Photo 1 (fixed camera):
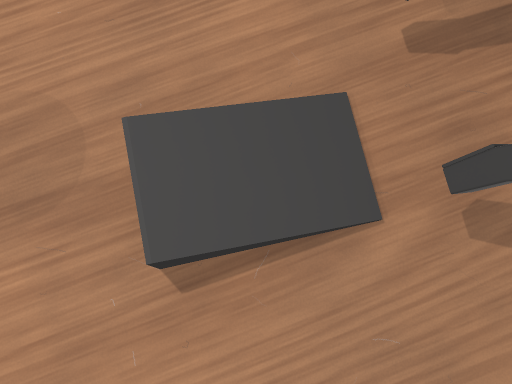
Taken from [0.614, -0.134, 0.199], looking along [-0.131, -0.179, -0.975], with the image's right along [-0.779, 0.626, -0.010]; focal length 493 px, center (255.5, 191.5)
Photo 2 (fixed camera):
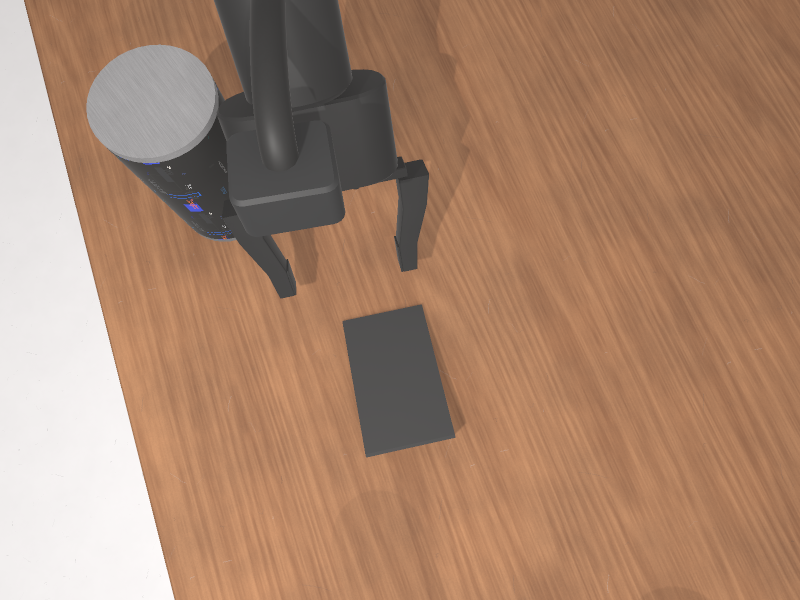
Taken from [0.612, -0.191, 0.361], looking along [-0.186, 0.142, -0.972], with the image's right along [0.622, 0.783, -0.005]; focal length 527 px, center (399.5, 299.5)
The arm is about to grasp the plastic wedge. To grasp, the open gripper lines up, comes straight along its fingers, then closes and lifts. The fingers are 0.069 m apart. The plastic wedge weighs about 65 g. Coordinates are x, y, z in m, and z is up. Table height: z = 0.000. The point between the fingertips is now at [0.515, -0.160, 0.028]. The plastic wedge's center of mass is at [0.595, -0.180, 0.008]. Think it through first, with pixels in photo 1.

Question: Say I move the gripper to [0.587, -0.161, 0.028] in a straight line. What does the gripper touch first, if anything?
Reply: Path of the gripper's tip: [423, 78] to [272, 194]
Height above the table: 0.028 m to 0.028 m
Nothing is in the way.
Answer: Nothing
